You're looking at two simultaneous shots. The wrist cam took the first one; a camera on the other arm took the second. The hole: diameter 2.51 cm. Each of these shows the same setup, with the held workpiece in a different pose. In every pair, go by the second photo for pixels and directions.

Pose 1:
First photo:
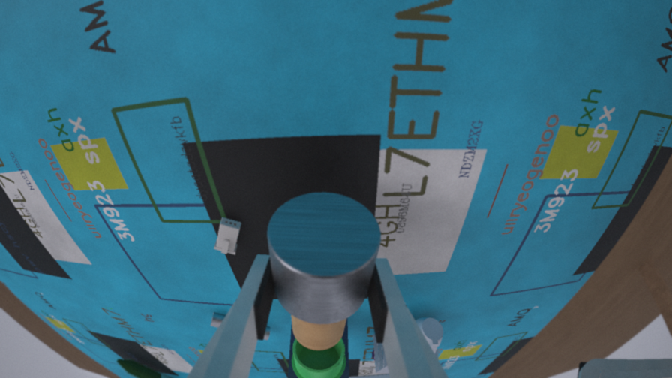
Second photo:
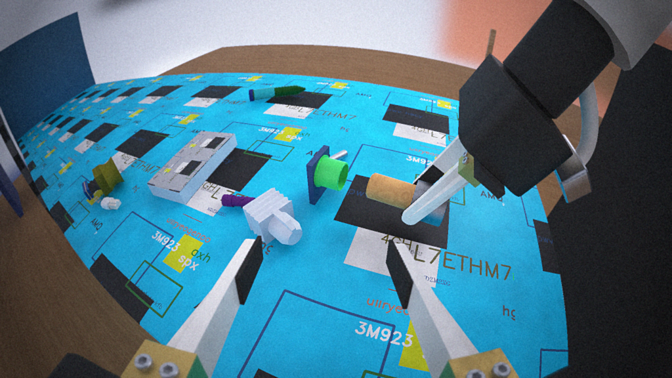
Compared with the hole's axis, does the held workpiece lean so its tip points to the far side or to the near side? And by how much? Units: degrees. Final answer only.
Far side, 1.1°
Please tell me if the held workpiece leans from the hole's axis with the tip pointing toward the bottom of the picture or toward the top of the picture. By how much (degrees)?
Up, 1.0°
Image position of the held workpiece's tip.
(369, 184)
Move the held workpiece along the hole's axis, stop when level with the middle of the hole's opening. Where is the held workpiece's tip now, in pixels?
(343, 177)

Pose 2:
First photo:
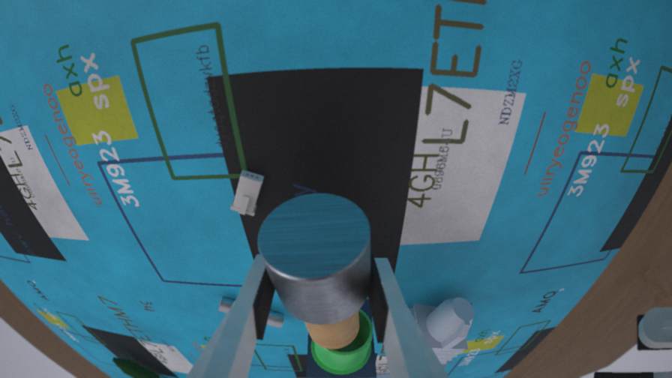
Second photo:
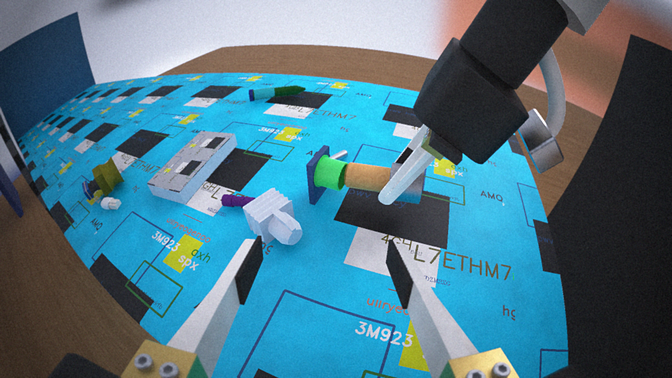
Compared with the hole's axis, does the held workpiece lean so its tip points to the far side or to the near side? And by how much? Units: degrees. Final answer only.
Near side, 3.6°
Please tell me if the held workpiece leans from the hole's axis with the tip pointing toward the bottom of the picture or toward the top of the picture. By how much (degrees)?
Down, 7.5°
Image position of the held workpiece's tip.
(346, 174)
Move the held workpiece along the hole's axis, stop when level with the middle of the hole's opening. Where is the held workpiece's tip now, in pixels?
(345, 173)

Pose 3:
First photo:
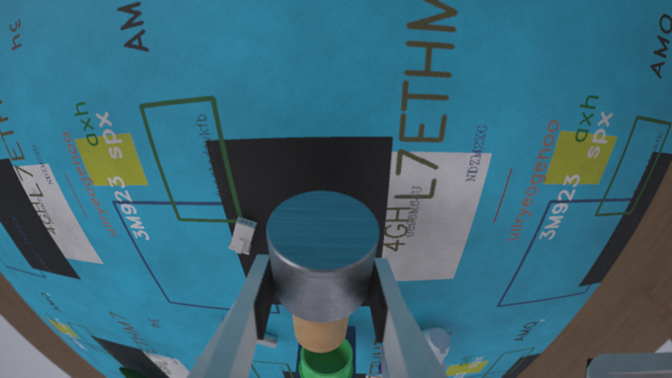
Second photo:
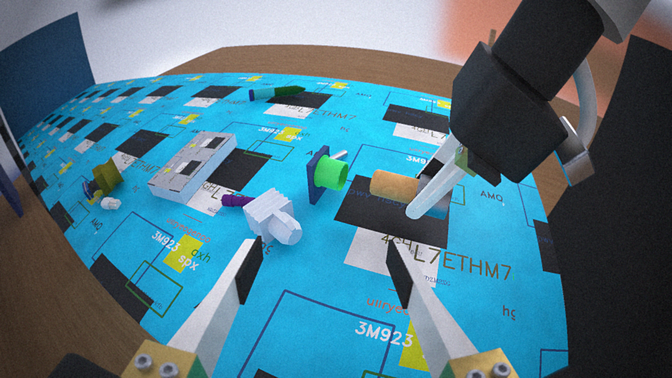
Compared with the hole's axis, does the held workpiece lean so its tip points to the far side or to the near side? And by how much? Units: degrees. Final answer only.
Far side, 1.8°
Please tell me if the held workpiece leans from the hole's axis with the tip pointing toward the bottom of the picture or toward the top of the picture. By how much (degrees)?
Down, 1.8°
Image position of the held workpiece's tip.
(373, 181)
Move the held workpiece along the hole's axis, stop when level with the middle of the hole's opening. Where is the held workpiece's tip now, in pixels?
(344, 173)

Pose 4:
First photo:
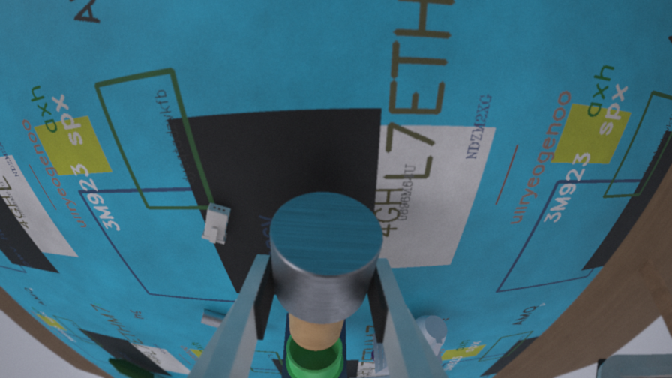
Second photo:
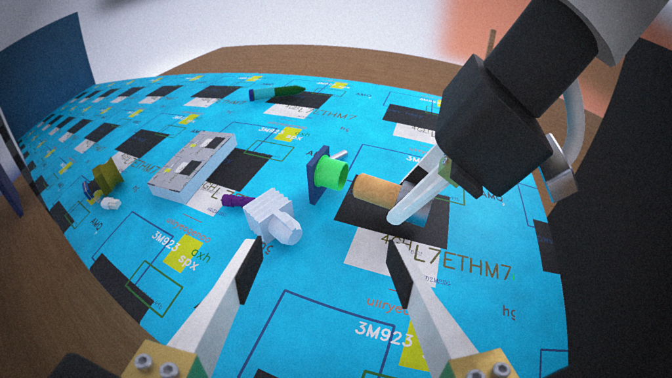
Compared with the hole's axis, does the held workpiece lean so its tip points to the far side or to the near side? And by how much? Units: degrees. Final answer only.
Far side, 2.2°
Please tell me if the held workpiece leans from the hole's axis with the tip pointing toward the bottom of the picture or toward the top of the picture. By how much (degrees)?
Up, 2.0°
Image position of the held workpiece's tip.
(356, 184)
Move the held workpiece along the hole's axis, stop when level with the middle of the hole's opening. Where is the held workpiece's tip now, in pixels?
(343, 180)

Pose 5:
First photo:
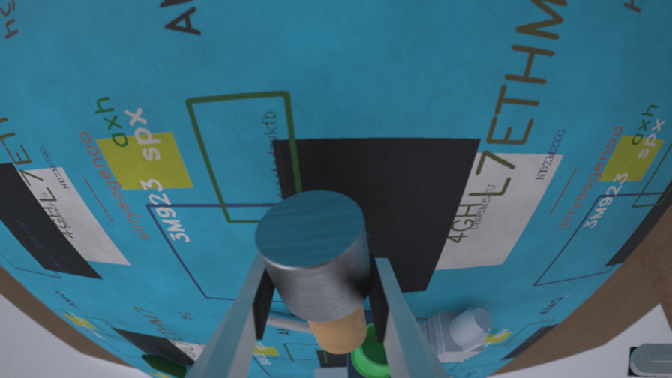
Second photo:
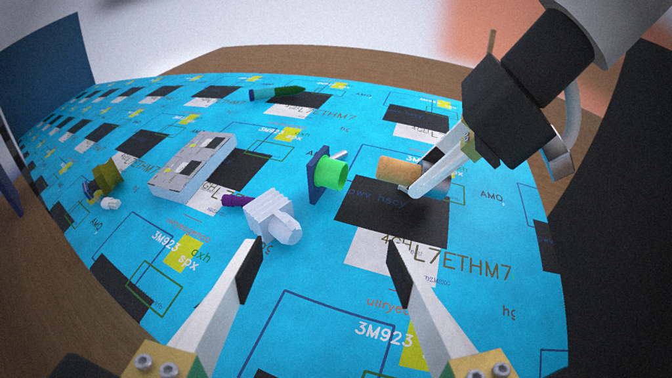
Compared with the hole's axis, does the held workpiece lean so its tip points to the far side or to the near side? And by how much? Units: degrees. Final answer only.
Near side, 13.5°
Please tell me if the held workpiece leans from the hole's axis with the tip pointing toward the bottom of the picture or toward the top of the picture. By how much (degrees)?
Down, 2.2°
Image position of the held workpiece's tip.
(377, 166)
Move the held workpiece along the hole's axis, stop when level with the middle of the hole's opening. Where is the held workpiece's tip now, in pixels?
(352, 160)
